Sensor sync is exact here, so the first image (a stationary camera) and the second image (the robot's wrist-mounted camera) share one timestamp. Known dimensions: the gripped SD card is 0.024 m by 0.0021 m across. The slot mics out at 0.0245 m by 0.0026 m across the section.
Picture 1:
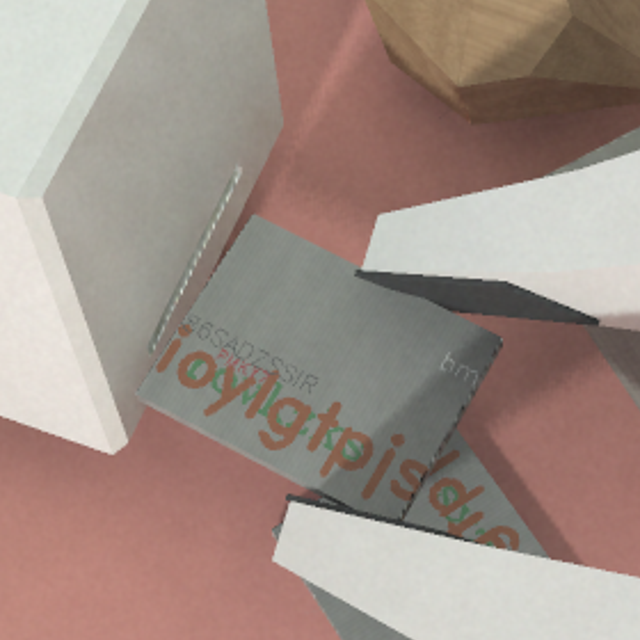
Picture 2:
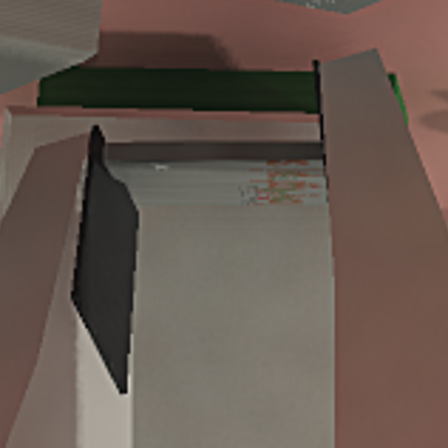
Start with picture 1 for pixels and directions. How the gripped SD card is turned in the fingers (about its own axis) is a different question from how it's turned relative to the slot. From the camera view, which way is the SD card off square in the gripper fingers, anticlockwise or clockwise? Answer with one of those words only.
clockwise
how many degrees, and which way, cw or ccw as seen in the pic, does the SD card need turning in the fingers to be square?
14° ccw
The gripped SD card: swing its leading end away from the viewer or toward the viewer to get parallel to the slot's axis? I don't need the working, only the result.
toward
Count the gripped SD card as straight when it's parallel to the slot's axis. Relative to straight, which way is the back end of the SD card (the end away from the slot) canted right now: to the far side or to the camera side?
Camera side
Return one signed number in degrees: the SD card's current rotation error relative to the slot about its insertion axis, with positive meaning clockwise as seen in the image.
-3
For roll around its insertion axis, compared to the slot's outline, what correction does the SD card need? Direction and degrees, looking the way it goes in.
Clockwise 3°
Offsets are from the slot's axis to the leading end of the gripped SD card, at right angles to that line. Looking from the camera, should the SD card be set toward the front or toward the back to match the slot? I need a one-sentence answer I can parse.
It should be set toward the back.
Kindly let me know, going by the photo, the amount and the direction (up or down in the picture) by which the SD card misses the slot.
Down, 5.0 mm
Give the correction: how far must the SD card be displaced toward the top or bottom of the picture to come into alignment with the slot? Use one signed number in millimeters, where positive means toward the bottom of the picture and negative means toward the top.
-5.0 mm
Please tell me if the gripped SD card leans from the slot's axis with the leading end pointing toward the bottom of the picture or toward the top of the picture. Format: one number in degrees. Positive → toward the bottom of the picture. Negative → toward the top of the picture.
-8
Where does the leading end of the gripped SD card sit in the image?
[195, 304]
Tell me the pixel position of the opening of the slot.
[195, 256]
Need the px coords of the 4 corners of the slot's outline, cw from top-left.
[238, 161], [240, 173], [150, 355], [147, 345]
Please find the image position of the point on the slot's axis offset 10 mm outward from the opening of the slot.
[277, 284]
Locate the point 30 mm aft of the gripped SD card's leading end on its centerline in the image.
[434, 426]
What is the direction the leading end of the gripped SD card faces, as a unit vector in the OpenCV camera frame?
[-0.89, -0.41, 0.22]
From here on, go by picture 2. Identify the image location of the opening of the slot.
[186, 184]
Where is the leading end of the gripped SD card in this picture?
[230, 197]
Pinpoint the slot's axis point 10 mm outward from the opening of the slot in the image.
[170, 171]
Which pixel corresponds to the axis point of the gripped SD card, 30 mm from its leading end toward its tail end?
[223, 154]
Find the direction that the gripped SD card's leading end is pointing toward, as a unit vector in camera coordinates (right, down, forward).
[-0.04, 0.27, 0.96]
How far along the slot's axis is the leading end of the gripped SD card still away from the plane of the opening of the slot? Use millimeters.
3.0 mm
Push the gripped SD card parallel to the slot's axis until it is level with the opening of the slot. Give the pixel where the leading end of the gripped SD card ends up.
[234, 200]
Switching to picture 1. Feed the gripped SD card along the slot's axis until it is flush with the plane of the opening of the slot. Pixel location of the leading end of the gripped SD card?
[170, 296]
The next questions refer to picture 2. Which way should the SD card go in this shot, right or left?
It should go left.
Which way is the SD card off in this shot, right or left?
It's off to the right.
